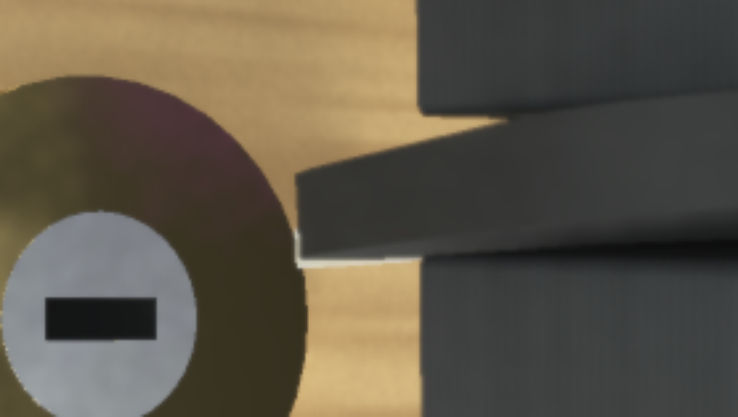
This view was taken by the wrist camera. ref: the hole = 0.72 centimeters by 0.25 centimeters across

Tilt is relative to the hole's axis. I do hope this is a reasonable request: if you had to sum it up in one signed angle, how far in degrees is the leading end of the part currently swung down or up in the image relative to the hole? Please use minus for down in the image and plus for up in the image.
-2°
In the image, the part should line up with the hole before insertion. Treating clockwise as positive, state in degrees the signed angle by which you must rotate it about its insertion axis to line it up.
+2°
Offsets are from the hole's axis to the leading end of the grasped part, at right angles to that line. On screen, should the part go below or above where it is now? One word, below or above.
below
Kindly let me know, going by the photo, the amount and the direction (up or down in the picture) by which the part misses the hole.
Up, 3.3 mm
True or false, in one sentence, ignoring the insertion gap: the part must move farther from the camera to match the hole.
False, it must not move farther from the camera.
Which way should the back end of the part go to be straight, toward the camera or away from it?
Away from the camera, by 7°.
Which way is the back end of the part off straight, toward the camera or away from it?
Toward the camera, by 7°.
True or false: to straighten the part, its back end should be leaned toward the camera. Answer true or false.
false
